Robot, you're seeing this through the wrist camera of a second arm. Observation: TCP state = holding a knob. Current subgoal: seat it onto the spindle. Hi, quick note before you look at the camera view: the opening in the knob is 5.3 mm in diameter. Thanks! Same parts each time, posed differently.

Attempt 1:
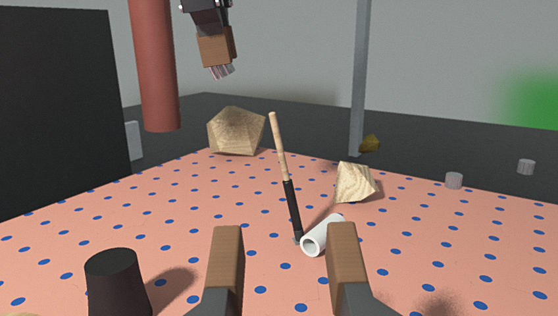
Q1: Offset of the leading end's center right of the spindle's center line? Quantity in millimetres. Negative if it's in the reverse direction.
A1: -26.2
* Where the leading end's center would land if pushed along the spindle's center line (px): (235, 116)
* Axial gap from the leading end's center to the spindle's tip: 30.9 mm

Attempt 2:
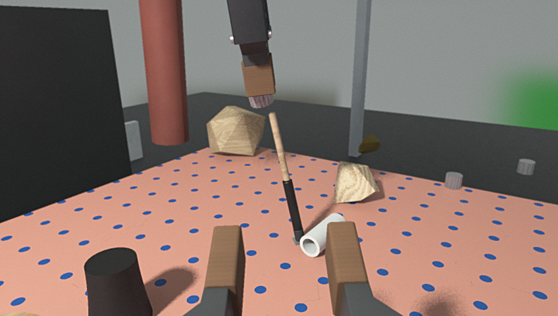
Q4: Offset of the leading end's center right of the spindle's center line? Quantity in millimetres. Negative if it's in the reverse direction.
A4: -4.9
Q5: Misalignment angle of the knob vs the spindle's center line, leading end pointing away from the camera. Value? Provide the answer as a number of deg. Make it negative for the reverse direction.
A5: 9
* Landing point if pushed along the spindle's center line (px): (265, 113)
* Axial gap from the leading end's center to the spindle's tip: 8.2 mm

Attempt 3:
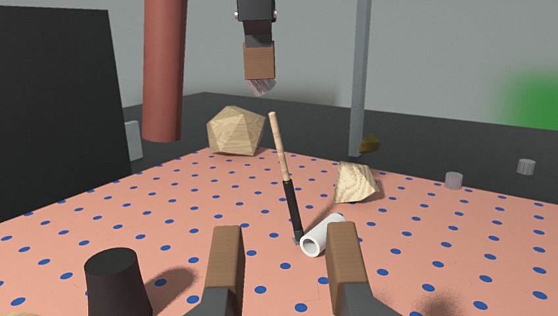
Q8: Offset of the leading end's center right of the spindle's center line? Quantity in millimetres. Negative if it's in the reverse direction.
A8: -0.3
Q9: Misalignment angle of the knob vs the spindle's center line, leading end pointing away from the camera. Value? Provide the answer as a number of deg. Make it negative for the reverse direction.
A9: 6
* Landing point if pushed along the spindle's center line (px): (271, 113)
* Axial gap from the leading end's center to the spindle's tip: 18.0 mm

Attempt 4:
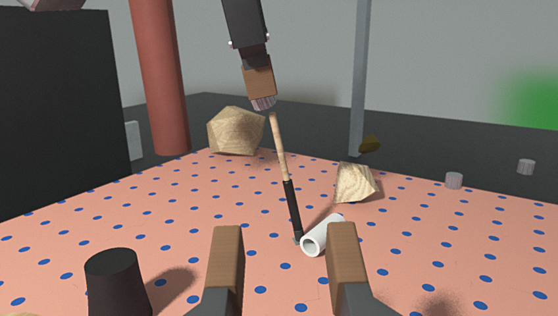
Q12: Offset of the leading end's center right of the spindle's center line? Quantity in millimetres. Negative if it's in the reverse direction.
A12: -3.2
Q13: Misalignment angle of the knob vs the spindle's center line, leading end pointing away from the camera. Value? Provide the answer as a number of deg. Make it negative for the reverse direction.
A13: 7
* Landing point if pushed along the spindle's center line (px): (267, 113)
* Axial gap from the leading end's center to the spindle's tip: 6.4 mm

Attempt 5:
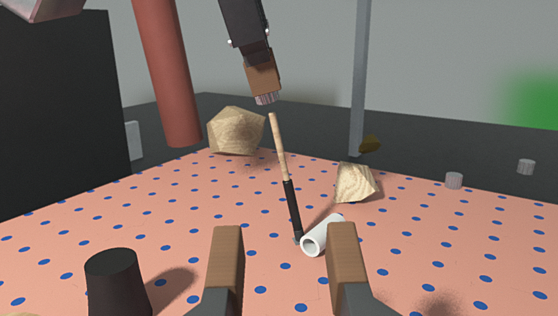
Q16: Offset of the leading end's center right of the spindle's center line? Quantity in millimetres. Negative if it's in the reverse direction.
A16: -0.4
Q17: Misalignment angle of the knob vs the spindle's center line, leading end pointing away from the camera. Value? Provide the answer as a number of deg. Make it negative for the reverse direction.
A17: 3
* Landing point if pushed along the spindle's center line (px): (271, 113)
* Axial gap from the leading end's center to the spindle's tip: 9.8 mm

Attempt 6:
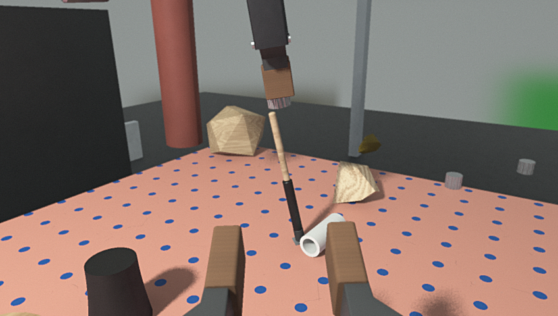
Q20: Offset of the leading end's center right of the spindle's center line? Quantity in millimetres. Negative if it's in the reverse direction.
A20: 6.8
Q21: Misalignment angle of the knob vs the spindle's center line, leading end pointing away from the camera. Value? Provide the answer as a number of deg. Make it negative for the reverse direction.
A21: -1
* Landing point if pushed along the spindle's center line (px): (280, 109)
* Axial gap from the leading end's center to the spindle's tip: 2.6 mm
